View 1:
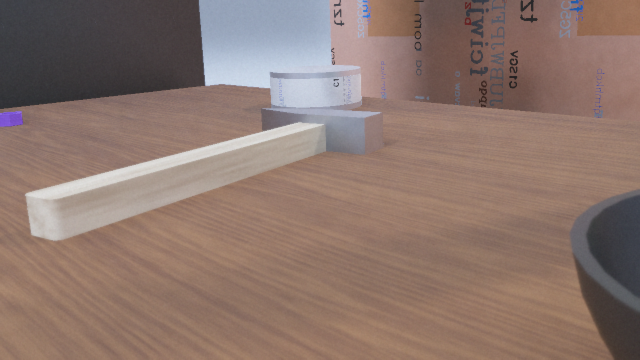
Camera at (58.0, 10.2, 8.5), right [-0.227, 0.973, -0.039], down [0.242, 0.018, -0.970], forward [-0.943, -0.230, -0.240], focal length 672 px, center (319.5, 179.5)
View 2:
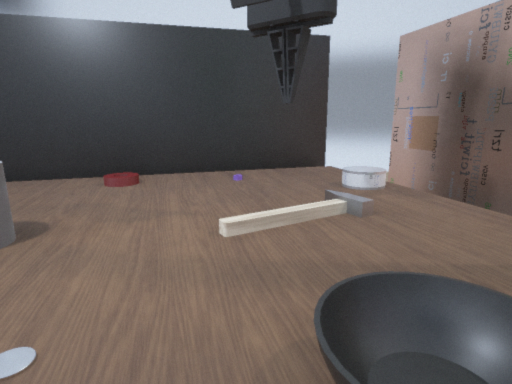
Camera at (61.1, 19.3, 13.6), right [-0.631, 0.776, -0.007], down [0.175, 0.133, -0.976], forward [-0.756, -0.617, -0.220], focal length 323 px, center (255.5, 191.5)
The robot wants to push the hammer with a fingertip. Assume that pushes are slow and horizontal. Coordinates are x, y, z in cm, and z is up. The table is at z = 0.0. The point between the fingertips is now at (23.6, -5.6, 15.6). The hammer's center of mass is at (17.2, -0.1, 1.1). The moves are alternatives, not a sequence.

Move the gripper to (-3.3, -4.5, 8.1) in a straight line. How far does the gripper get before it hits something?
All the way

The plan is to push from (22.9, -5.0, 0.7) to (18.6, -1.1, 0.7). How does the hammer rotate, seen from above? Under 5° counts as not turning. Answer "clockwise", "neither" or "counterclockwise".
counterclockwise

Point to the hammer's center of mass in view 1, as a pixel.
(313, 133)

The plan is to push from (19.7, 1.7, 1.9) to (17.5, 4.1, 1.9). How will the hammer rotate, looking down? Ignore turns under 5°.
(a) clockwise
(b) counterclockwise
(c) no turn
b

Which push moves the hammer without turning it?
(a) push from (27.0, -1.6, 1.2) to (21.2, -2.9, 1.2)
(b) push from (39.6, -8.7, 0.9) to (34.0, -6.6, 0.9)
(b)
